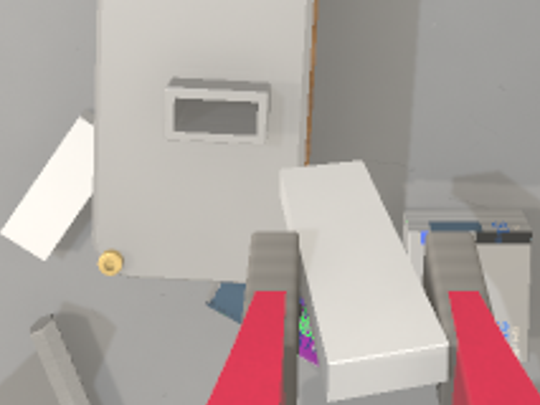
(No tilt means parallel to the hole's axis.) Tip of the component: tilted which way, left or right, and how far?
11° to the left
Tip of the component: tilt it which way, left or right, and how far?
11° to the right
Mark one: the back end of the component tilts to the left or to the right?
right
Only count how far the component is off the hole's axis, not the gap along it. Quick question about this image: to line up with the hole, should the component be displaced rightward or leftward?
It should be displaced leftward.
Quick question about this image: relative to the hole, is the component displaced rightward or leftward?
It's displaced rightward.
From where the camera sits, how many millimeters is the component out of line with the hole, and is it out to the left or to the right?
24.2 mm, to the right
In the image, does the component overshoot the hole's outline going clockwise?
No.
